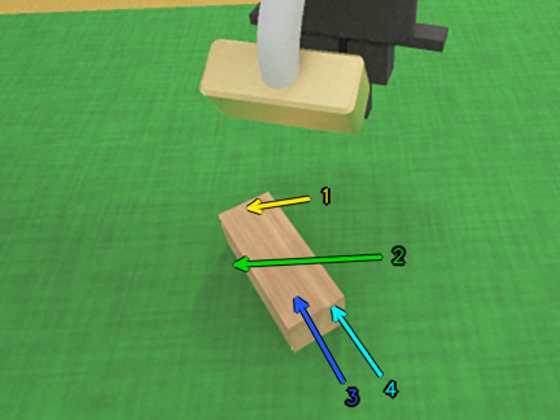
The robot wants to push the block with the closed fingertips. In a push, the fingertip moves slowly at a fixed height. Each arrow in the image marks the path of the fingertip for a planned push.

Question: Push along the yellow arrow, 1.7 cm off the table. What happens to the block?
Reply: It slides, and turns counterclockwise by about 20° (seen from above).
